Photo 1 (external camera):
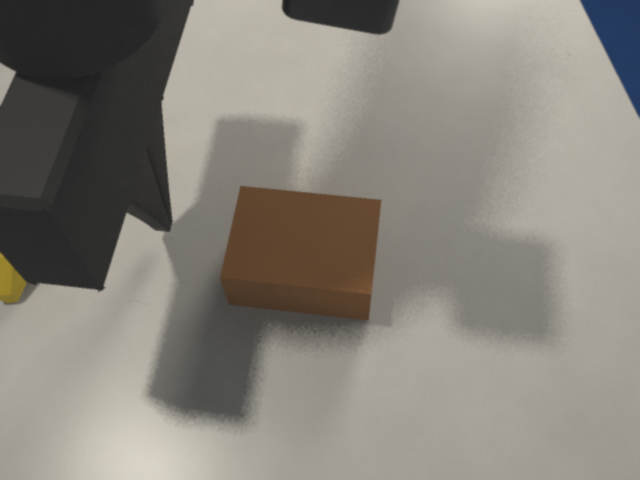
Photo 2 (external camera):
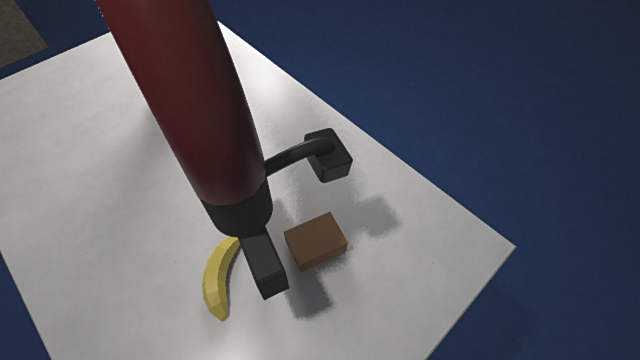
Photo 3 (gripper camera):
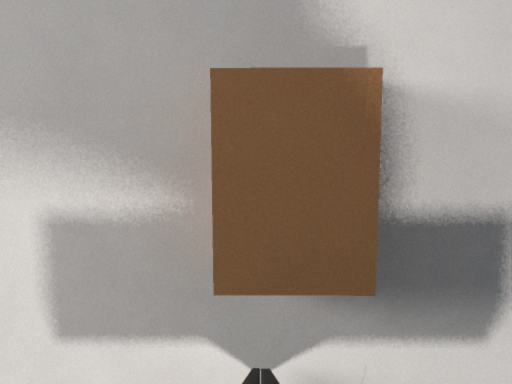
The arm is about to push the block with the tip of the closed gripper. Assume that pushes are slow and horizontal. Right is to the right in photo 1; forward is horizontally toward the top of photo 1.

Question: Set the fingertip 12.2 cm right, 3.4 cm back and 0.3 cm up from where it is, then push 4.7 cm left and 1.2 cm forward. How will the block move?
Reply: It slides along with almost no turn.
